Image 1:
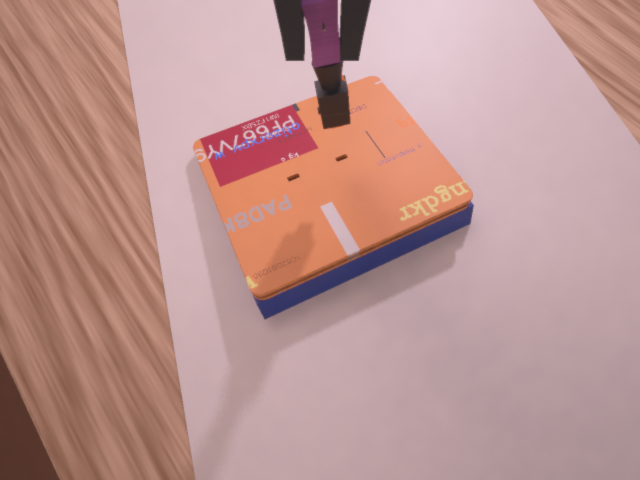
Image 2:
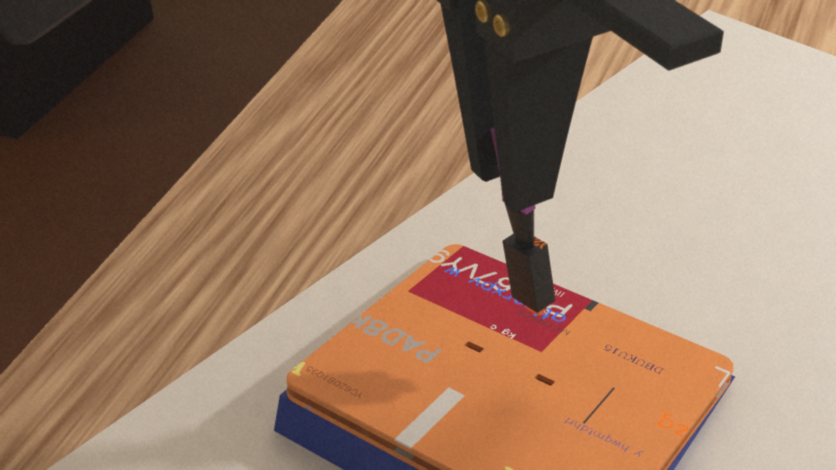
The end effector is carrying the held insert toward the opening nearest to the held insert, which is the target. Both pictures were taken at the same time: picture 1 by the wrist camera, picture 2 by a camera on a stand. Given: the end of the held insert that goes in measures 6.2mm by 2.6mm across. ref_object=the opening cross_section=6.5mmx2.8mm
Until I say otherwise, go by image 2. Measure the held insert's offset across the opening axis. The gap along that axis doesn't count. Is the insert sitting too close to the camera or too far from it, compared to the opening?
Too close
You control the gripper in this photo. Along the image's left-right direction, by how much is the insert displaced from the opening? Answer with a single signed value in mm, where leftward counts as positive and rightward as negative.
+5.6 mm
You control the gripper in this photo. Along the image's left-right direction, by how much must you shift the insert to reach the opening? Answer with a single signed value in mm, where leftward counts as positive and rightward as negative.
-5.6 mm
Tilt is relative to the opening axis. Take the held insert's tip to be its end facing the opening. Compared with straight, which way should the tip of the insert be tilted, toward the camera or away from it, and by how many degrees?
Toward the camera, 5°
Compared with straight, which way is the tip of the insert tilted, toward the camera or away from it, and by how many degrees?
Away from the camera, 5°
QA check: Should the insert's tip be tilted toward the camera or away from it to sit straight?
The tip should be tilted 5° toward the camera.
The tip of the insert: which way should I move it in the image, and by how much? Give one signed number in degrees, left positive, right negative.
12°
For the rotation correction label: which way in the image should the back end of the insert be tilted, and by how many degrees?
Right, 12°
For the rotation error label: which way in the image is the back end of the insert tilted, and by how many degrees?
Left, 12°
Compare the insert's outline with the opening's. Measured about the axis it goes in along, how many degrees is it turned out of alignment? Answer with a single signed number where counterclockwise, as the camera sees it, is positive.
-17 degrees
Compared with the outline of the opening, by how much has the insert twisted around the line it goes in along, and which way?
Clockwise, 17°.
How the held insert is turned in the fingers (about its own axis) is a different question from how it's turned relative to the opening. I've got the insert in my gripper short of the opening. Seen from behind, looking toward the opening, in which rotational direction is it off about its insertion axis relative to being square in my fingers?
Counter-clockwise
